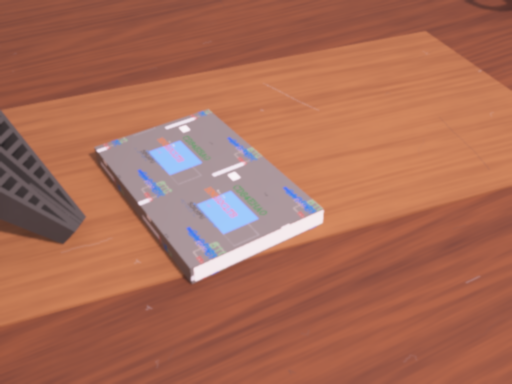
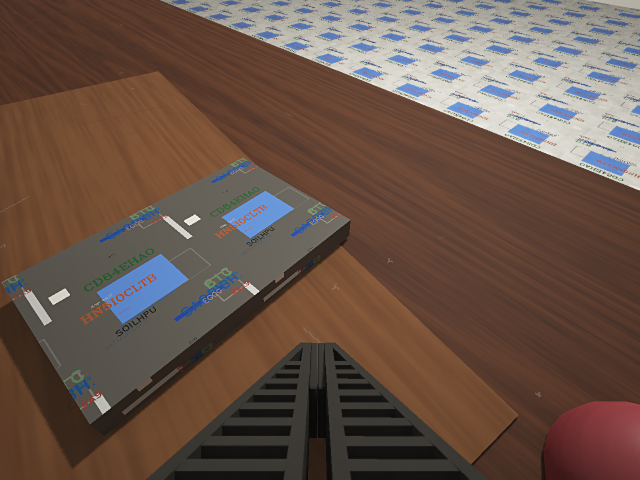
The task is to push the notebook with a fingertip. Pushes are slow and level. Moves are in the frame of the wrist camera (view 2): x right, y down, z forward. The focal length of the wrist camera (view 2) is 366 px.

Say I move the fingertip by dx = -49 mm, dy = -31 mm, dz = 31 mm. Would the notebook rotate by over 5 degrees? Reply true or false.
false

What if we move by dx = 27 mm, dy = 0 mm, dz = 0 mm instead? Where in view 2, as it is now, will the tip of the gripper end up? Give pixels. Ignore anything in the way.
(384, 361)

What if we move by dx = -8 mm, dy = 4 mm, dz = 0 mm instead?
(298, 372)

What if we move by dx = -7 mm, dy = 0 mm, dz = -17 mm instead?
(298, 377)

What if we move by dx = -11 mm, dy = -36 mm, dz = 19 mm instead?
(293, 267)

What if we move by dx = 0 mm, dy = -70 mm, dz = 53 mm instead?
(318, 200)
